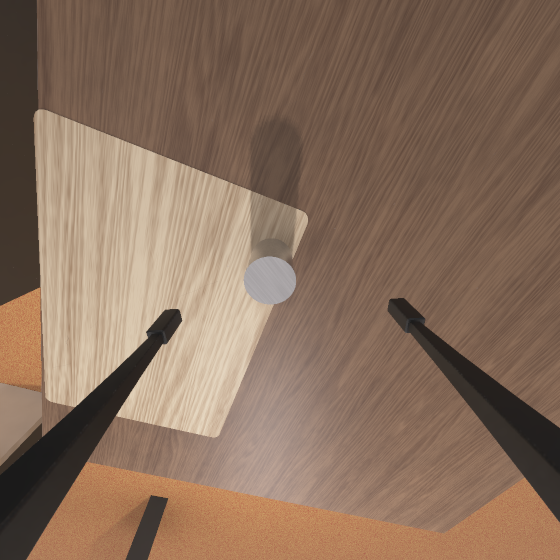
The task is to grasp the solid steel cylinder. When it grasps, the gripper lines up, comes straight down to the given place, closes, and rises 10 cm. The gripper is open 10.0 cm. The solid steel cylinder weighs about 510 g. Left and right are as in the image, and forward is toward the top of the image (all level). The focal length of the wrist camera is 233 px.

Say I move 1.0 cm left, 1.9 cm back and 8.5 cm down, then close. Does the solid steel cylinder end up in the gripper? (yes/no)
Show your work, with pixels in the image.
Open fingertips: (211, 279) and (328, 274)
Their height above the table: 3.1 cm
Way in: clear.
The fingers overlap it by 2.3 cm from their tips.
Width at the pads: 3.8 cm
Once gripped, the pads press on it about 10° from head-on.
Weight: about 510 g
Center of mass: (270, 268), 0.6 cm horizontally from the middle of where it's gripped
The pads can hold that.
Answer: yes

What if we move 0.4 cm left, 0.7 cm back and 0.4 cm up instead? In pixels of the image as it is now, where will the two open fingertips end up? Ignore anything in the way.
(173, 332) and (381, 323)

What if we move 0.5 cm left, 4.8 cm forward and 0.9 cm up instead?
(135, 217) and (410, 203)
